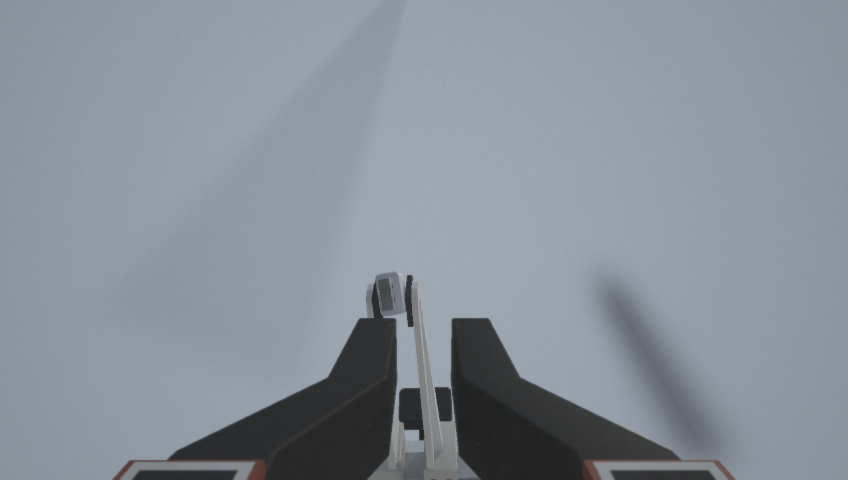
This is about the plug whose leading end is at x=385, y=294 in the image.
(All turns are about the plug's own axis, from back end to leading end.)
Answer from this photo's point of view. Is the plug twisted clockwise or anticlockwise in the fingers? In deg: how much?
Anticlockwise, 7.5°
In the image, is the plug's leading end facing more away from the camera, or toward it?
Toward
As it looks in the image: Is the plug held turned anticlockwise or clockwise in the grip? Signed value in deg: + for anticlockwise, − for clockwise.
+7.5
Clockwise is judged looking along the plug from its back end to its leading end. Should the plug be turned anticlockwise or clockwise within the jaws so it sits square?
Anticlockwise
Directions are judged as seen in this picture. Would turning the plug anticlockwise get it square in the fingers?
No
